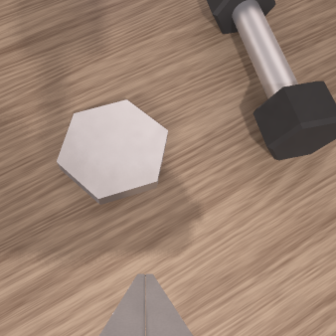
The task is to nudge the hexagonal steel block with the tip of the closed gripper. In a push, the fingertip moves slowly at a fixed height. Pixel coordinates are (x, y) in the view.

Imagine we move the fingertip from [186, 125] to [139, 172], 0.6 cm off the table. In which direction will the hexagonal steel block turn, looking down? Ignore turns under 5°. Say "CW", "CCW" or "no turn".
CW
